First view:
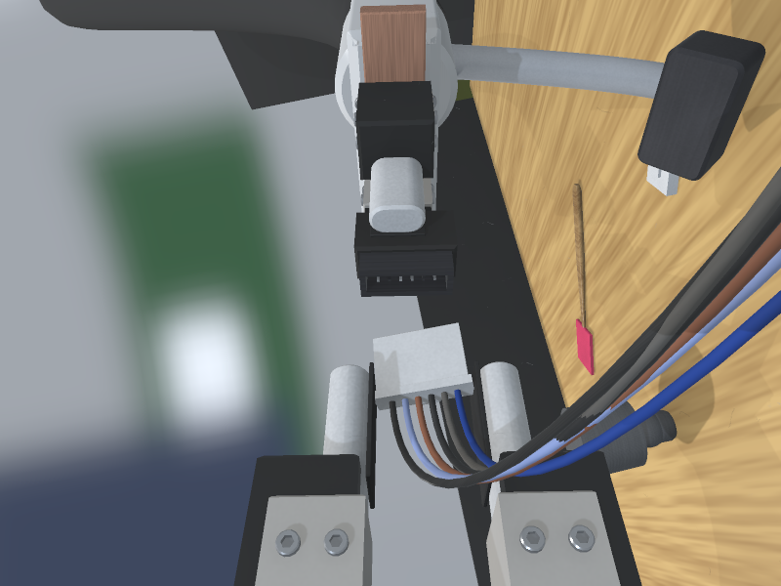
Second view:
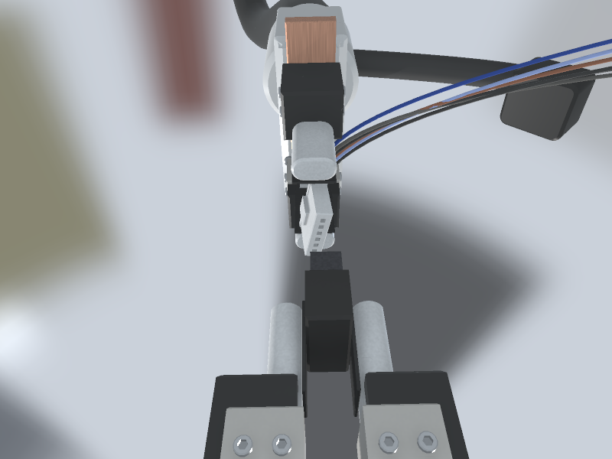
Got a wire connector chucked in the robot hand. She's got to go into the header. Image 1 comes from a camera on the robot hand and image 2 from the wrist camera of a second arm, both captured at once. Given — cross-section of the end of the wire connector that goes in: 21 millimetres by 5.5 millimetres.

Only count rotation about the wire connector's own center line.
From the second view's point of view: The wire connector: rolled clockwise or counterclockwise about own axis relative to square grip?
Clockwise
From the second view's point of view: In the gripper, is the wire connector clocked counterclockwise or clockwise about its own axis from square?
Clockwise
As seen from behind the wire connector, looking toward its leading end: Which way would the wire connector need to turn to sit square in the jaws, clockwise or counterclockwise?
Clockwise
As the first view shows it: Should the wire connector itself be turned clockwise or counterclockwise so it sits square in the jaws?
Clockwise
